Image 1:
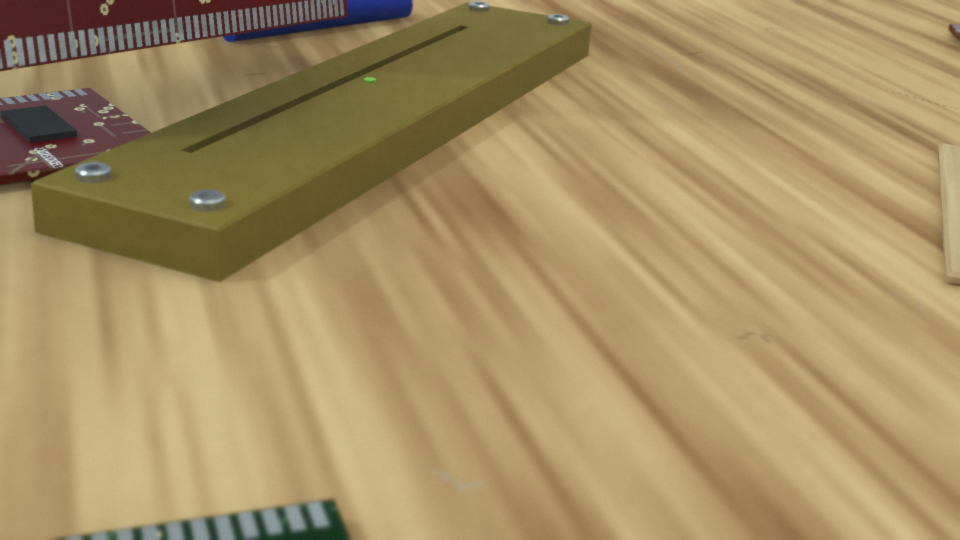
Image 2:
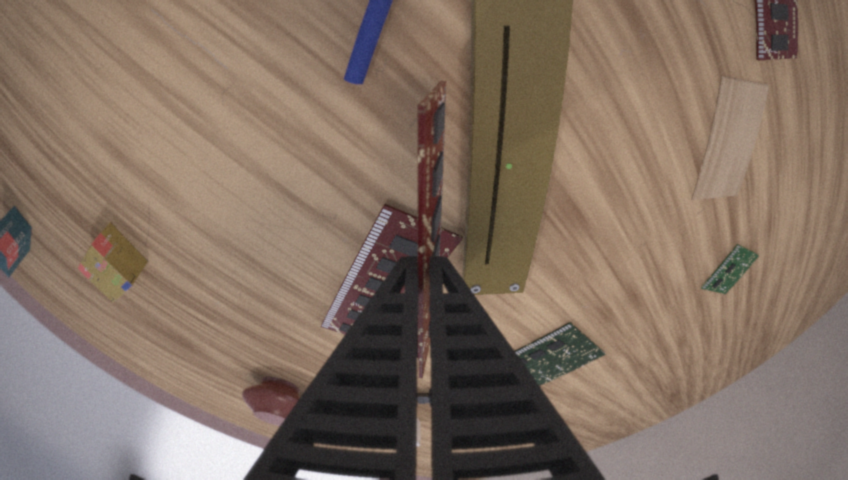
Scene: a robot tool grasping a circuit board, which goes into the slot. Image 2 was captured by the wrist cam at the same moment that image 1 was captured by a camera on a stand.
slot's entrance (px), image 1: [350, 77]
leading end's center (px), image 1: [193, 40]
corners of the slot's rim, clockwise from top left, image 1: [188, 146], [456, 27], [465, 28], [199, 149]
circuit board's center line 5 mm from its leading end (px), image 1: [190, 9]
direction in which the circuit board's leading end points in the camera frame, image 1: [0.05, 0.96, 0.26]
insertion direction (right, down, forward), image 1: [-0.06, 0.91, 0.41]
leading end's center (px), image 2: [439, 217]
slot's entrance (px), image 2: [497, 165]
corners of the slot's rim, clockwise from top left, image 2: [503, 31], [509, 32], [489, 260], [485, 260]
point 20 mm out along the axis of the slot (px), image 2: [510, 198]
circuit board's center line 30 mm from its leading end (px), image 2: [423, 274]
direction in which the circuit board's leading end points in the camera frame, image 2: [0.17, -0.57, 0.80]
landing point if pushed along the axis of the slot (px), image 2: [438, 206]
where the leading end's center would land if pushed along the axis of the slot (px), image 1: [194, 78]
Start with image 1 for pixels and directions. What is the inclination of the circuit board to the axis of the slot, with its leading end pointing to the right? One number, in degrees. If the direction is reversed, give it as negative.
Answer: 5
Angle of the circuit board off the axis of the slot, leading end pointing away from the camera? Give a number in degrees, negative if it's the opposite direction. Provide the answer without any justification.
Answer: -10
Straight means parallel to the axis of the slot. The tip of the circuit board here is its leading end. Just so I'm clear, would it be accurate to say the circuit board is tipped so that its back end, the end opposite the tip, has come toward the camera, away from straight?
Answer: No
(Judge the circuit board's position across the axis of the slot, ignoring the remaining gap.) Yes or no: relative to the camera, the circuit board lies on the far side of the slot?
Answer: No
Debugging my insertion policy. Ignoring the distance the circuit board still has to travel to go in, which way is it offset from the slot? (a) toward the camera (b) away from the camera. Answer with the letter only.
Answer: a
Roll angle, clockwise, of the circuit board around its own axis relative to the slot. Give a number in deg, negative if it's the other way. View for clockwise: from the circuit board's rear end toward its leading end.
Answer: 2
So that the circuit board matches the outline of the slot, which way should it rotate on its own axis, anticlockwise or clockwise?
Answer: anticlockwise
